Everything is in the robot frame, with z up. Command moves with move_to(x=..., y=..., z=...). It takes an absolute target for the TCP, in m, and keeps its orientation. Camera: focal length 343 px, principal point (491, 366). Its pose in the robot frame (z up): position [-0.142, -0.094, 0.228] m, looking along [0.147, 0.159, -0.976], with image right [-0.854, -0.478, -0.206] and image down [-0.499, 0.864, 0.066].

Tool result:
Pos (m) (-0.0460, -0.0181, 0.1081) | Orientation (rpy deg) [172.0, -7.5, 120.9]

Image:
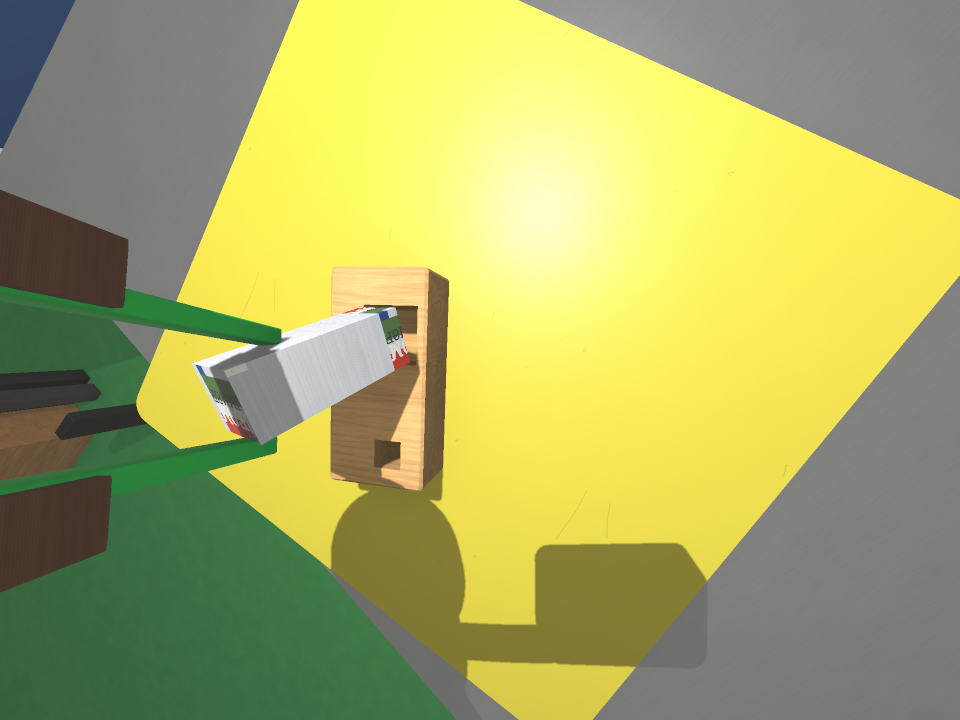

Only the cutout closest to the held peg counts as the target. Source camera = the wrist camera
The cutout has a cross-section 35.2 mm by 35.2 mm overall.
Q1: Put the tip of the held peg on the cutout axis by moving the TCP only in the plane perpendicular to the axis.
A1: move_to(x=-0.0424, y=-0.0164, z=0.1081)
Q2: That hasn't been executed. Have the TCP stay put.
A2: move_to(x=-0.0460, y=-0.0181, z=0.1081)
